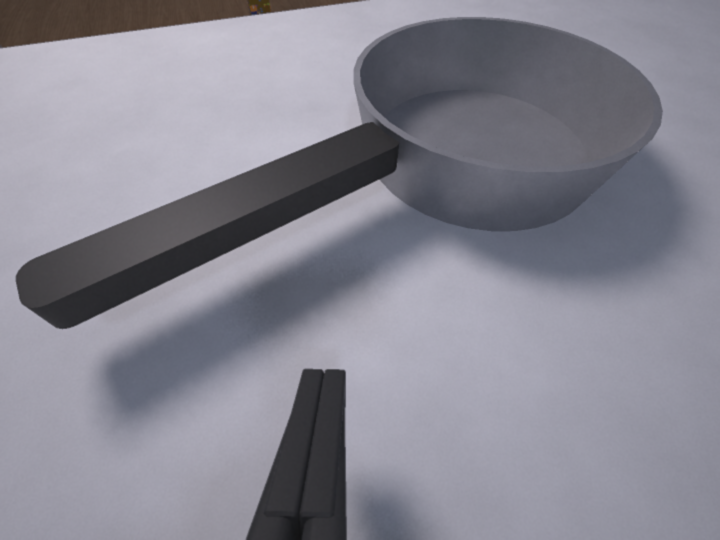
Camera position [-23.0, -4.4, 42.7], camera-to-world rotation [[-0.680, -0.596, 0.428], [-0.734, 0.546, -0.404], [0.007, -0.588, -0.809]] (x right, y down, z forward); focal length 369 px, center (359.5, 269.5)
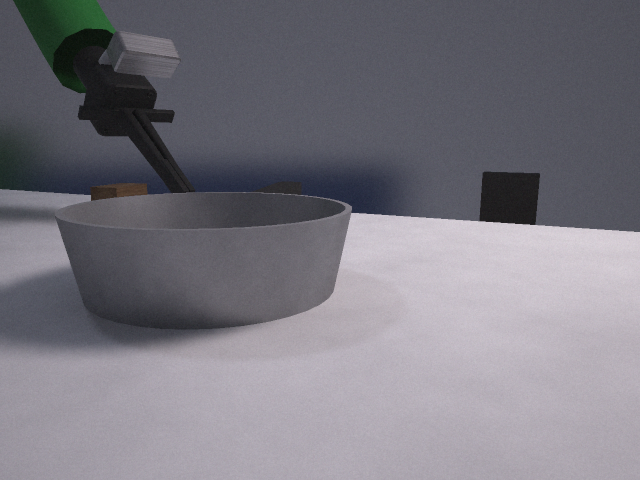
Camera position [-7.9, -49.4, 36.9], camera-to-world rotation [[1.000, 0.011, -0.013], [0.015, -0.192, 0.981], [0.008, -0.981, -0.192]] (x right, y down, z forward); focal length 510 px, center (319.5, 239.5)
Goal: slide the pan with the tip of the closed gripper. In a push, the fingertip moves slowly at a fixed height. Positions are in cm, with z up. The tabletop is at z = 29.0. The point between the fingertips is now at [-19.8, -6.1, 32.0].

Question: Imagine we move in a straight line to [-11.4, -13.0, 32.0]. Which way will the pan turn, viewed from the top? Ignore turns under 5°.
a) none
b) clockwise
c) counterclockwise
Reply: b

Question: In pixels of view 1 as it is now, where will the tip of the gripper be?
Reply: [323, 154]

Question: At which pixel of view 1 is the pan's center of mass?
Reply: [470, 133]
